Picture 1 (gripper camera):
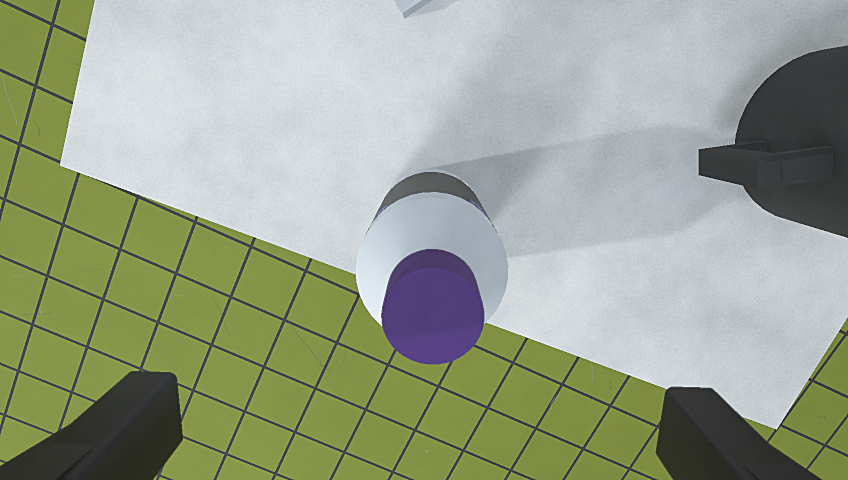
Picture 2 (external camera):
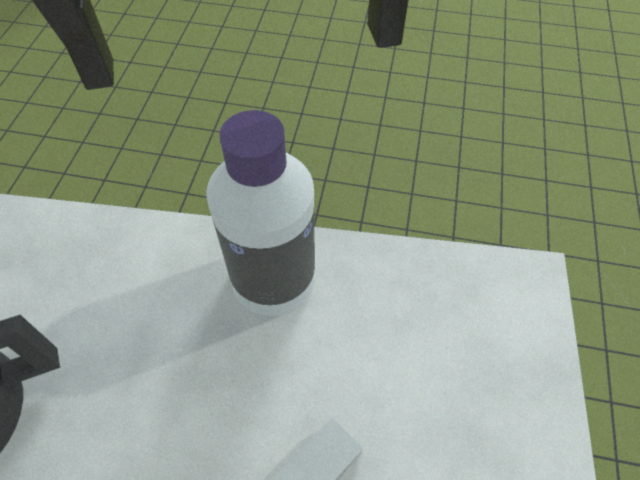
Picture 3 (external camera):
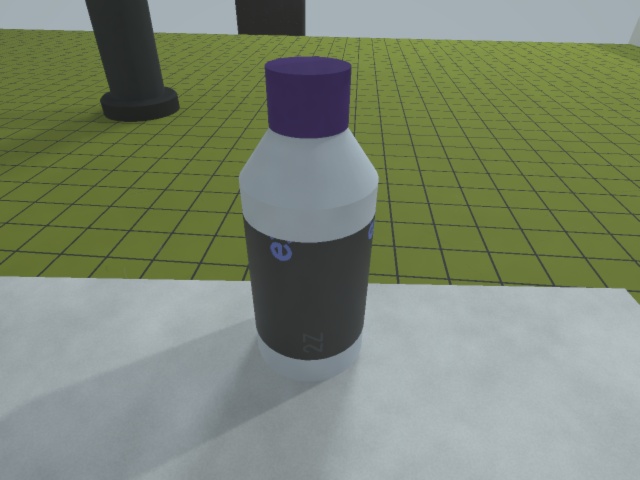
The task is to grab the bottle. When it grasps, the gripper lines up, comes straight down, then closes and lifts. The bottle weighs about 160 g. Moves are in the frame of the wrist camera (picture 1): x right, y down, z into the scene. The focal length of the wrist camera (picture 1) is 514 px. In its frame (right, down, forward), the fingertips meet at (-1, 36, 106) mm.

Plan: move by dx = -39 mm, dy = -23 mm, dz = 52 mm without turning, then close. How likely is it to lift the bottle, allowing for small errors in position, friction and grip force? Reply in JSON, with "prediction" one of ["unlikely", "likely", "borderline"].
{"prediction": "unlikely"}

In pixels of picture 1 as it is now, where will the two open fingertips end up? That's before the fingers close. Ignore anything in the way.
(134, 278) and (455, 287)

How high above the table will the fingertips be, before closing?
109 mm
